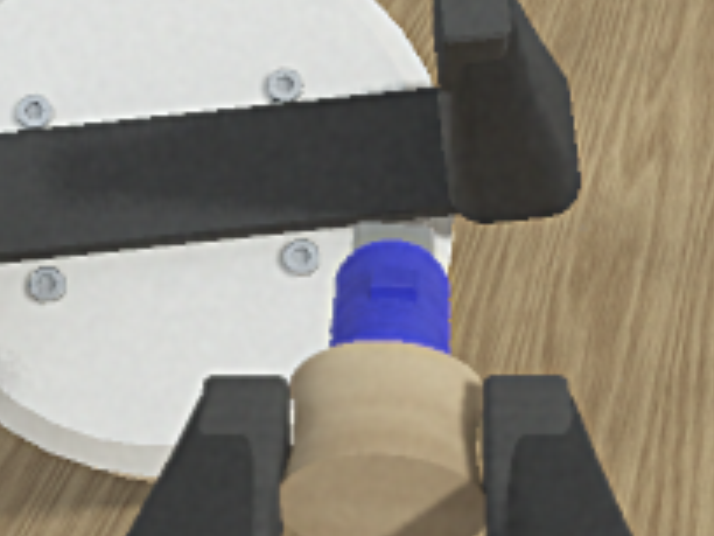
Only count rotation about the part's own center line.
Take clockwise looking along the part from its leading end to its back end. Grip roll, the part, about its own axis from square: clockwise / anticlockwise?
Anticlockwise
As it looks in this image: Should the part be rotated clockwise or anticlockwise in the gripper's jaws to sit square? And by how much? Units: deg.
5° anticlockwise
